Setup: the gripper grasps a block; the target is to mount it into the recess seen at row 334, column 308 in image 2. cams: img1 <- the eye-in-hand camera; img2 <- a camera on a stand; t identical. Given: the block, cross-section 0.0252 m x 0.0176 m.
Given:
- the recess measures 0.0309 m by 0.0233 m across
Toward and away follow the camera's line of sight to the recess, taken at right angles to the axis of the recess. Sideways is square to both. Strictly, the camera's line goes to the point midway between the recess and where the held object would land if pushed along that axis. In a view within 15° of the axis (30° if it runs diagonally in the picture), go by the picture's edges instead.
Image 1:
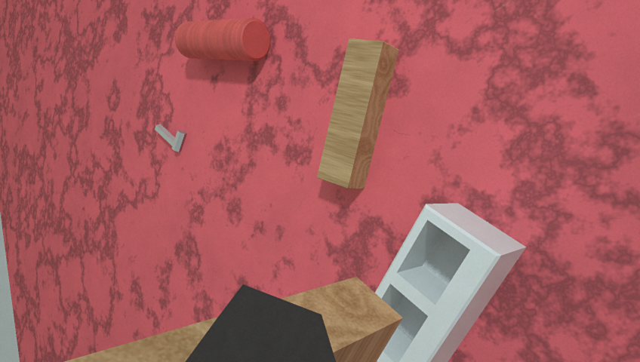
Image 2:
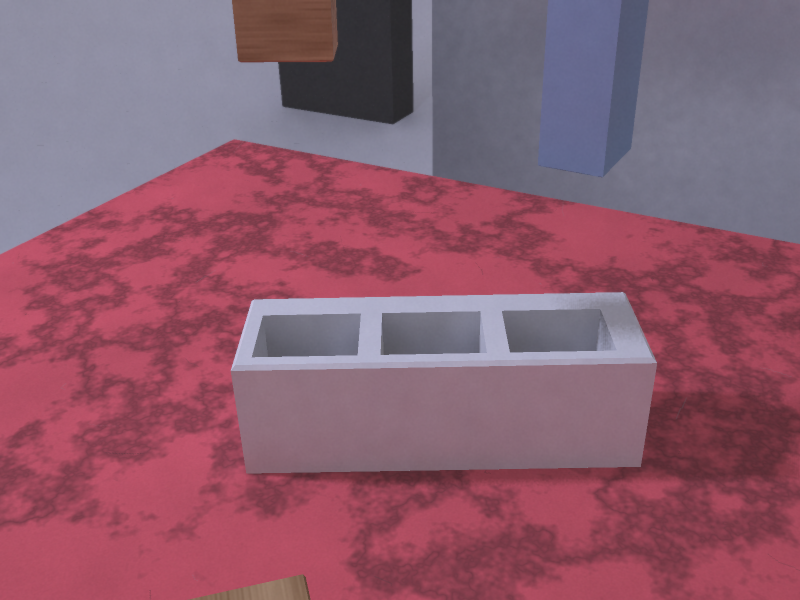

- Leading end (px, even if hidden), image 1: (360, 329)
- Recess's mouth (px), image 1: (431, 261)
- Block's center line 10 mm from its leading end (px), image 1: (340, 339)
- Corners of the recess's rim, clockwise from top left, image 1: (427, 219), (470, 249), (435, 305), (396, 272)
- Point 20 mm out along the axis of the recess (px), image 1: (410, 267)
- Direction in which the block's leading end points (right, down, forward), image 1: [0.63, 0.01, 0.77]
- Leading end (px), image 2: (289, 54)
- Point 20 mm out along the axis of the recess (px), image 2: (302, 276)
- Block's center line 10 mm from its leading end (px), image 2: (287, 16)
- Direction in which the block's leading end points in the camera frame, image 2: [0.01, 0.87, 0.49]
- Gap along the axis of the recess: 79.5 mm
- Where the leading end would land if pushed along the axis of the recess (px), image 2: (311, 304)
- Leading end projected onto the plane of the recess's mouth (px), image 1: (464, 285)
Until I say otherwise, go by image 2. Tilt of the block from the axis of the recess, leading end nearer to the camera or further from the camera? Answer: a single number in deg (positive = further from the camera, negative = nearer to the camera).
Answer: -1
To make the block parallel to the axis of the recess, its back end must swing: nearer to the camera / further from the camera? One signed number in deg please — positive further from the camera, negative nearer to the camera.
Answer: -1
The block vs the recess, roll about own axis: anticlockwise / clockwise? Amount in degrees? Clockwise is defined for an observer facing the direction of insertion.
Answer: 0°
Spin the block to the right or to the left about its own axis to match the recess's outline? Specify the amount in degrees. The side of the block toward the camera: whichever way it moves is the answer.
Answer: 0°
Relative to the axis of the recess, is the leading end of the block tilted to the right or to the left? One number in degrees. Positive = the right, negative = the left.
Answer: -1
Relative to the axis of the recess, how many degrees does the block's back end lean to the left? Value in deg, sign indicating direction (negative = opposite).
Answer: -1
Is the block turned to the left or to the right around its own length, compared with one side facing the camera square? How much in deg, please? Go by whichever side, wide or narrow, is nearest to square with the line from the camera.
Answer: Left, 8°
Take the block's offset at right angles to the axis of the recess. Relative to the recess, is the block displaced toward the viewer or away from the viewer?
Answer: Away from the viewer
